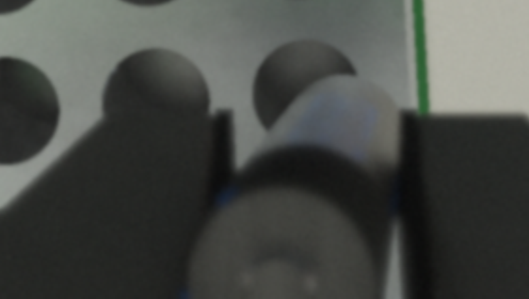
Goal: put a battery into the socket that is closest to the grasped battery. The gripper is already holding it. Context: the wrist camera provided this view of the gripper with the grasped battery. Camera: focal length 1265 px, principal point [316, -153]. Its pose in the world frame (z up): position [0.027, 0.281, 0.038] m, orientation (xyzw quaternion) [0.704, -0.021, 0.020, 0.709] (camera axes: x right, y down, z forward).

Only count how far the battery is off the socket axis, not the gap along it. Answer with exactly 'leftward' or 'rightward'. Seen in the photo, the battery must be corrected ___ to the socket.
leftward
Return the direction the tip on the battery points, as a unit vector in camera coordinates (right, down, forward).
[0.10, 0.06, 0.99]
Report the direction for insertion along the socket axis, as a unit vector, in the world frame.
[0.00, -1.00, 0.00]
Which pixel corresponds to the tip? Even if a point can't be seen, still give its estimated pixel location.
[344, 136]
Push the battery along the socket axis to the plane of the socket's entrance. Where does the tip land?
[340, 92]
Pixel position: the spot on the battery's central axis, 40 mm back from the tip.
[290, 262]
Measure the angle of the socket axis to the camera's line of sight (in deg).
11 degrees
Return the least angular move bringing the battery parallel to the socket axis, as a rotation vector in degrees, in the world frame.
[4, 0, -5]
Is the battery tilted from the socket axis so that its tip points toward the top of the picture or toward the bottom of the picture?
Down
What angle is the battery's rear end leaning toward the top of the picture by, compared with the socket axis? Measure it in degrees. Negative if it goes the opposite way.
4
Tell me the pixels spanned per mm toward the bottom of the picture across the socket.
10.0
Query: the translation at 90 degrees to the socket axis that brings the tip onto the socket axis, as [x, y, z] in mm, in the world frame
[-3.4, 0.0, 0.0]
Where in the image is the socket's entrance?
[306, 94]
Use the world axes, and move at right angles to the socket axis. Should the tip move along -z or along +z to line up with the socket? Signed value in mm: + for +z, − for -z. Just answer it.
0
